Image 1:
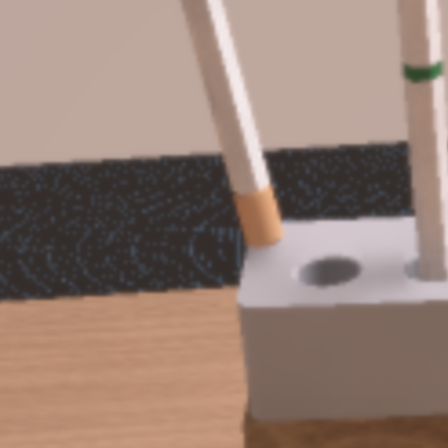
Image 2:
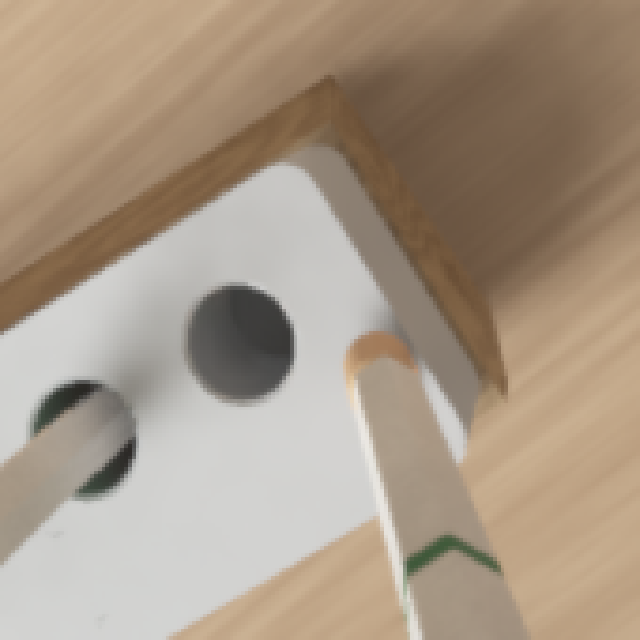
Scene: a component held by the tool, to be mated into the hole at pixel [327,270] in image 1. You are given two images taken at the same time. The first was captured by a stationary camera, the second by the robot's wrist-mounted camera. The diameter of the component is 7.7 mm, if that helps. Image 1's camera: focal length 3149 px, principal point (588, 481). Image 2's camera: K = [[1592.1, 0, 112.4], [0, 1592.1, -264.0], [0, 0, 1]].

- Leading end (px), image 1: (266, 242)
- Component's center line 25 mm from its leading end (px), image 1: (235, 127)
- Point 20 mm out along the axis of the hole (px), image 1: (318, 180)
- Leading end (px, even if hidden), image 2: (377, 365)
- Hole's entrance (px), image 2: (240, 342)
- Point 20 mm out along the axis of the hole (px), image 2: (200, 382)
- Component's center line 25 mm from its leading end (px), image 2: (398, 428)
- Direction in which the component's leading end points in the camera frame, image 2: [0.09, 0.15, 0.98]
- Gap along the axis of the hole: 2 mm
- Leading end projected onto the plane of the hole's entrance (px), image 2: (379, 361)
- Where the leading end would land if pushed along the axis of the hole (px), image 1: (267, 252)
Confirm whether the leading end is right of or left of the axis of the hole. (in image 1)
Left
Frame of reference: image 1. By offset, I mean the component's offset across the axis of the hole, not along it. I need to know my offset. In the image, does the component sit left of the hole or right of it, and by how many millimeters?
Left of it, 12 mm
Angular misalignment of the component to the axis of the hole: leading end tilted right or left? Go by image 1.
Right
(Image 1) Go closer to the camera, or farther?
Closer.
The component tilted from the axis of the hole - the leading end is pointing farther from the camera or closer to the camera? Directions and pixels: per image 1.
Closer
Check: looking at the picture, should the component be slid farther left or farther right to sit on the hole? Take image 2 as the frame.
Farther left
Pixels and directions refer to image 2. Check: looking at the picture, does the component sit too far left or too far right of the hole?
Too far right
